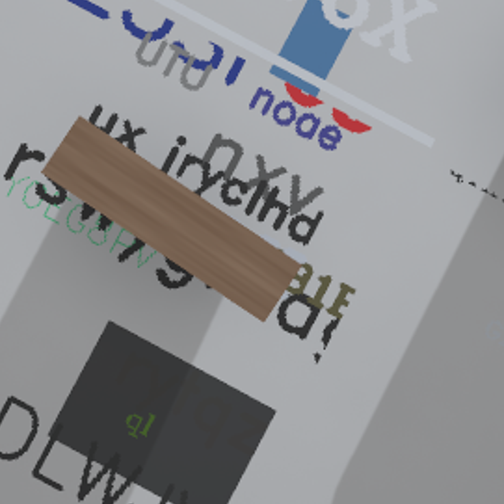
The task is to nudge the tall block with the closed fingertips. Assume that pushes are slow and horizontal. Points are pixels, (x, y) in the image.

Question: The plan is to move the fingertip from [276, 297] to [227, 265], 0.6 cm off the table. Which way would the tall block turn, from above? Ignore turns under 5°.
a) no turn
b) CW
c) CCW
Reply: a
